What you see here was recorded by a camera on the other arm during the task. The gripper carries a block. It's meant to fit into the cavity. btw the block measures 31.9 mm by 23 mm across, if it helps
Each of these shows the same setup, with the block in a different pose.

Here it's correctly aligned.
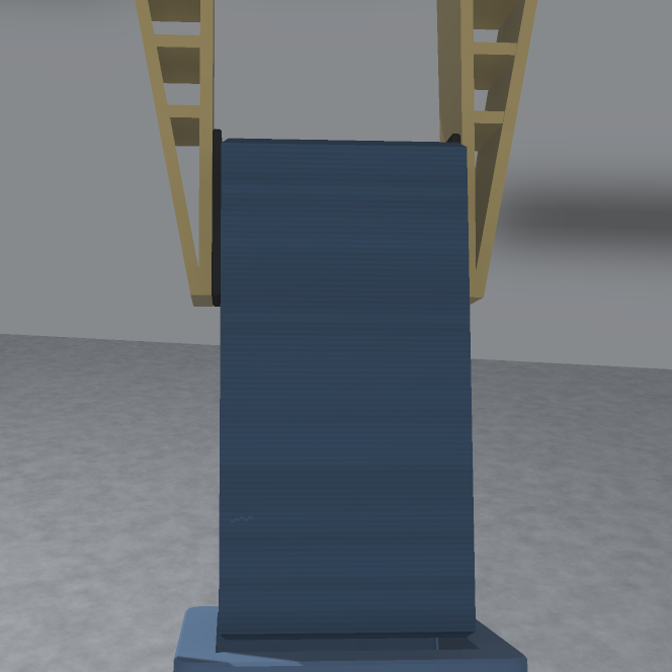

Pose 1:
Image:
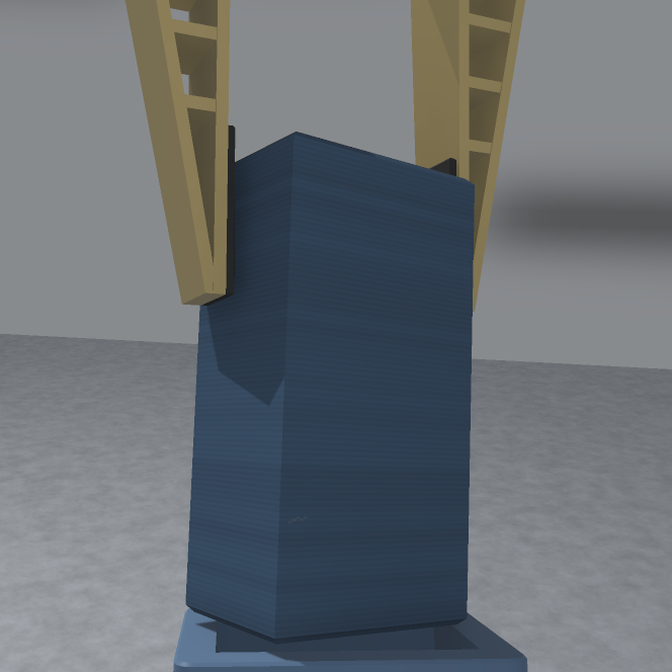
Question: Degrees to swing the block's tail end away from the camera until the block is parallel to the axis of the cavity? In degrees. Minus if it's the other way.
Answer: -0.9
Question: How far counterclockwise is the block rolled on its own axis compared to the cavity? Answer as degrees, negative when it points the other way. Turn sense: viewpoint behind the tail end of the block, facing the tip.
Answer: 30.0
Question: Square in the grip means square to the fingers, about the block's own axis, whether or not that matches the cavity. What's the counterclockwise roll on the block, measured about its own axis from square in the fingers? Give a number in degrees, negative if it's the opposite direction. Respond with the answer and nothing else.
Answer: 10.3
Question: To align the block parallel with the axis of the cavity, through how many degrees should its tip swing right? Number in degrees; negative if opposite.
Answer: 2.2
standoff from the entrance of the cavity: 0.9 mm

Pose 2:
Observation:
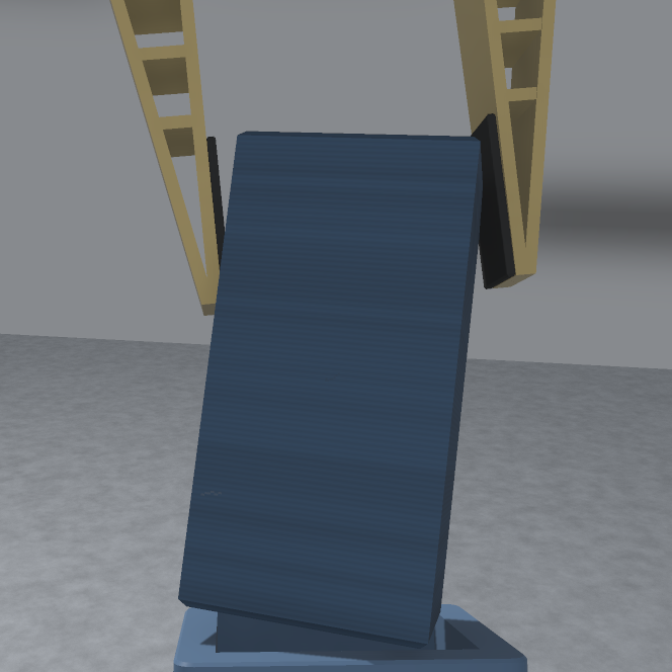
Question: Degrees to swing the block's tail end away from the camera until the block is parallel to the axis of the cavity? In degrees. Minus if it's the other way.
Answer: -0.5
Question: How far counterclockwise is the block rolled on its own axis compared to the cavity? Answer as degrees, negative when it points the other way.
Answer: -17.8
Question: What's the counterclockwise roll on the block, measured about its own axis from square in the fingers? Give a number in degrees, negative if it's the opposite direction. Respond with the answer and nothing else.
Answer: -17.9
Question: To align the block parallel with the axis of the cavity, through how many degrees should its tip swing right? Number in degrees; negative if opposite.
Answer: 6.9
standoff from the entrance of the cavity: 2.2 mm

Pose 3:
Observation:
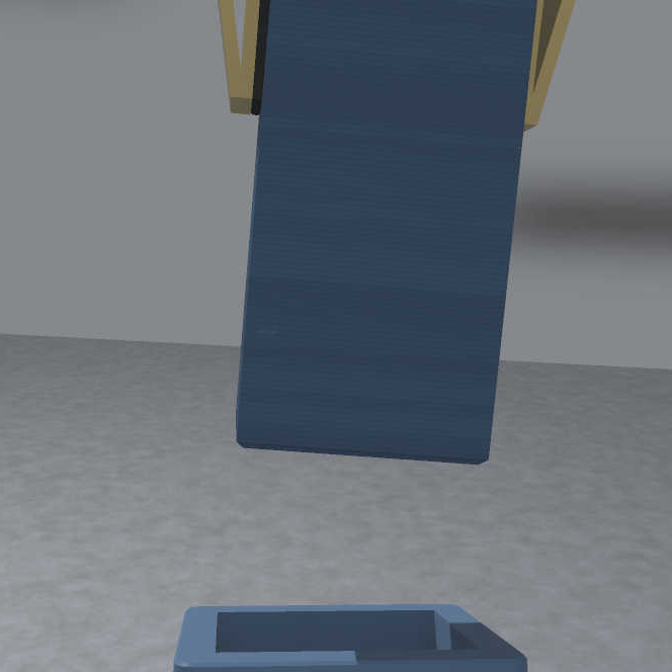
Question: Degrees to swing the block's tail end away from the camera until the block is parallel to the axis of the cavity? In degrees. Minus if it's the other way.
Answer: 9.5
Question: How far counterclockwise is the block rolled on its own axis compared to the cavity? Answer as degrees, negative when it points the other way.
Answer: 0.0
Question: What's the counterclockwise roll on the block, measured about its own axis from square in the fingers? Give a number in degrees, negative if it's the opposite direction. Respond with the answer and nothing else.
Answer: 0.0
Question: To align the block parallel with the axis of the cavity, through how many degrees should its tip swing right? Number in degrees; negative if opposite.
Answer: 5.4
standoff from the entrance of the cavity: 25.5 mm

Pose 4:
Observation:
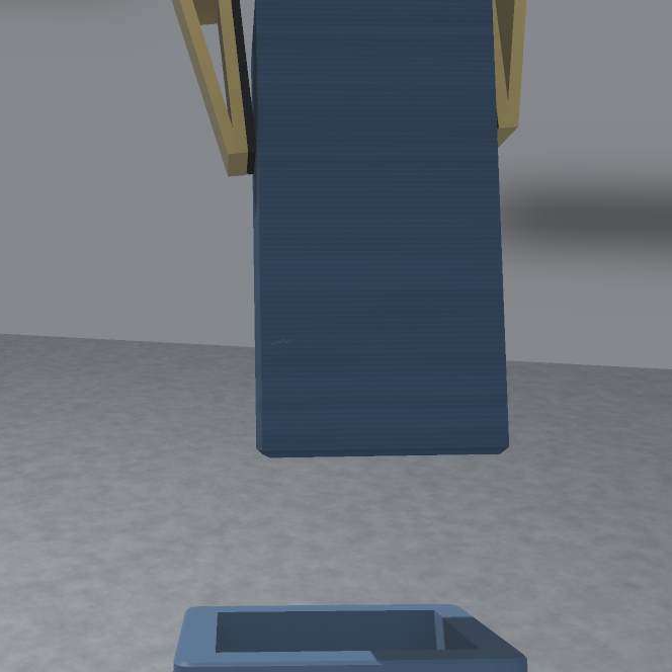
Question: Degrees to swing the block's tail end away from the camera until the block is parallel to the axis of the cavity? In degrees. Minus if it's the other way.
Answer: -0.1
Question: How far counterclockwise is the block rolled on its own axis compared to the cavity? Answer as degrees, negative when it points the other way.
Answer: 0.0
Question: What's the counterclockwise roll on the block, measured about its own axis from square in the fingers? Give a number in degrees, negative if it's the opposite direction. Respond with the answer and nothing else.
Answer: 0.0
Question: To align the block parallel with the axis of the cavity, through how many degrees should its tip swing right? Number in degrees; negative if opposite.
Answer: -0.9
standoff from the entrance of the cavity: 23.6 mm

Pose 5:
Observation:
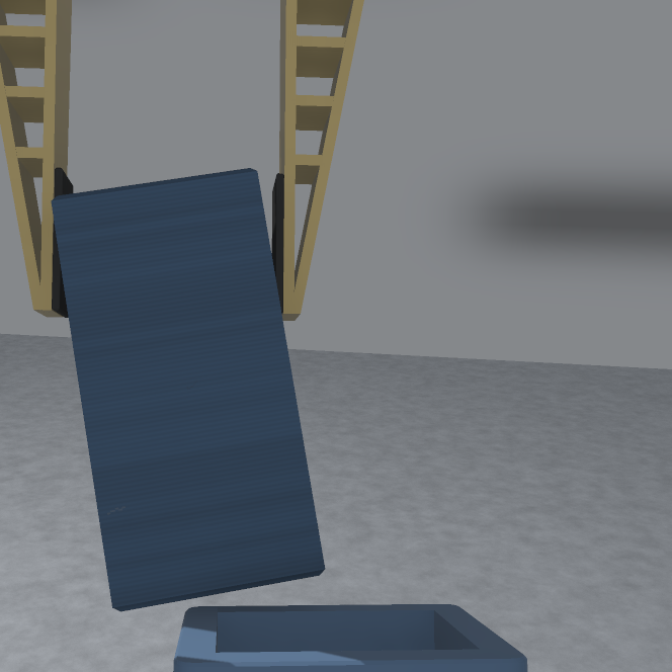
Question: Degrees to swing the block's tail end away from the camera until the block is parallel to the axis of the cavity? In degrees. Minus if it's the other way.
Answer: 0.2
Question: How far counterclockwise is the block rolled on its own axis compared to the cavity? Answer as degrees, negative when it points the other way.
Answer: 0.7
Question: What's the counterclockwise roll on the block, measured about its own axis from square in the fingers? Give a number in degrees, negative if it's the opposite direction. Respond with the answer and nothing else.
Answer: 0.0
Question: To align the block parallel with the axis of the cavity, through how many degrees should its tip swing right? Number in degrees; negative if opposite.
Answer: -9.6
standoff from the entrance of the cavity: 2.7 mm

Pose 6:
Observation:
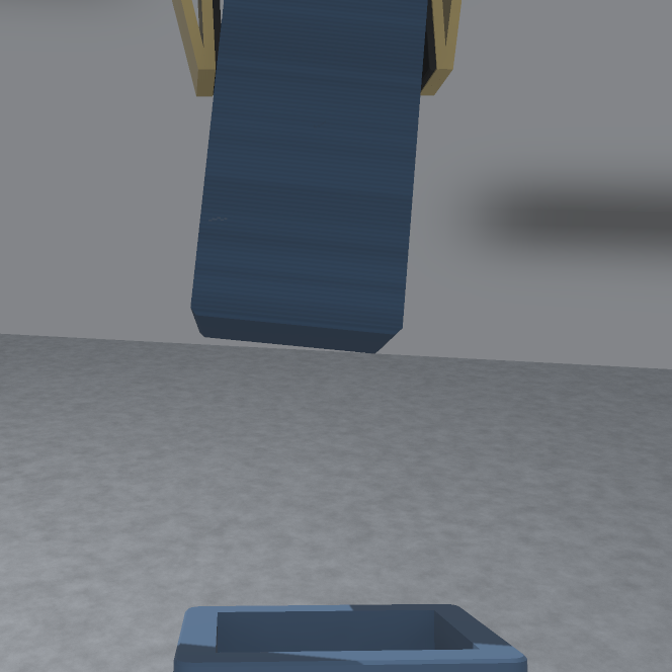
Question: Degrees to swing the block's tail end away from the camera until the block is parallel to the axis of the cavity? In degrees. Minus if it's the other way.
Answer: -2.9
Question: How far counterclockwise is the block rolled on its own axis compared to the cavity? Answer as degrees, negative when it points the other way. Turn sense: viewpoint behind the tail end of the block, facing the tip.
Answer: -1.7
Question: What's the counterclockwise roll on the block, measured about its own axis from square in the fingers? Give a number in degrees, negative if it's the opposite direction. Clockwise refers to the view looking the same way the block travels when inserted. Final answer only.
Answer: -5.2
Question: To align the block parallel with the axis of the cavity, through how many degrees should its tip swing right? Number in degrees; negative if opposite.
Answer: 5.3
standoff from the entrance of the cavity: 42.4 mm
